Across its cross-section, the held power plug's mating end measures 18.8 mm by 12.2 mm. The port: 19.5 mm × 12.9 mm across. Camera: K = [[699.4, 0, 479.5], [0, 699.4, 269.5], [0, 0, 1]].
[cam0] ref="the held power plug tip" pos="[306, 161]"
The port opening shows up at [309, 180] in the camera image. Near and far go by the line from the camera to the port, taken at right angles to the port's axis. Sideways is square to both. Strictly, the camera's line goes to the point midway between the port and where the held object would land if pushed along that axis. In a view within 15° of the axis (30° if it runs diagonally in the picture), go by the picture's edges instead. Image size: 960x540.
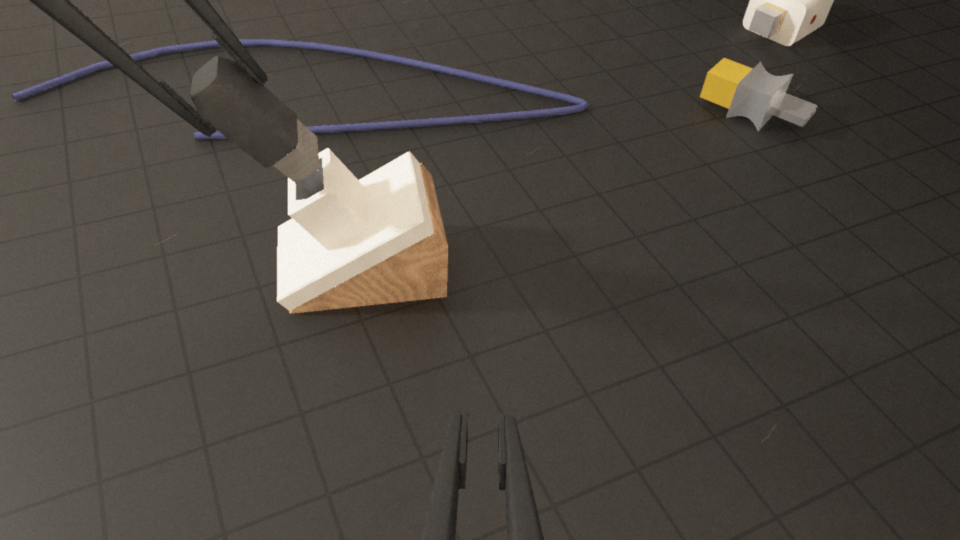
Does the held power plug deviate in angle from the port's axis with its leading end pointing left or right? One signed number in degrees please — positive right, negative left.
5.2
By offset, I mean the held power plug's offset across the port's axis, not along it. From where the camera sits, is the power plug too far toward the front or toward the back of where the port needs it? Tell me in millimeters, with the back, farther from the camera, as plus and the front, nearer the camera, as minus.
-5.4 mm
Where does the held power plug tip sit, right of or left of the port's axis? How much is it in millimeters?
4.1 mm right
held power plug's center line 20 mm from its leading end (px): [264, 127]
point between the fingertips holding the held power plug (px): [236, 106]
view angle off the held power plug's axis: 62.3°
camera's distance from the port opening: 27.2 cm
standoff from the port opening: 9.5 mm
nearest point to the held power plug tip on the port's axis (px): [292, 164]
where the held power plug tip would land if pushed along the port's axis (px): [322, 178]
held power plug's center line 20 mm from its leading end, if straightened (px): [268, 123]
